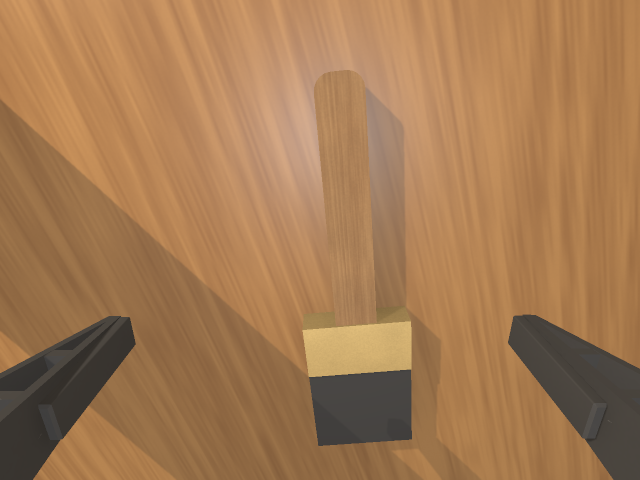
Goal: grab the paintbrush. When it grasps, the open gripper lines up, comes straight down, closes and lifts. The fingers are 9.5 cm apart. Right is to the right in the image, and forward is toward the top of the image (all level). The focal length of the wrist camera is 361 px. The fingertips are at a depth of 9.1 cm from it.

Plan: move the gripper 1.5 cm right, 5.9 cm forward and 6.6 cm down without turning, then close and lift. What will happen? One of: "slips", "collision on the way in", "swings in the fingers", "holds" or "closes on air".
holds
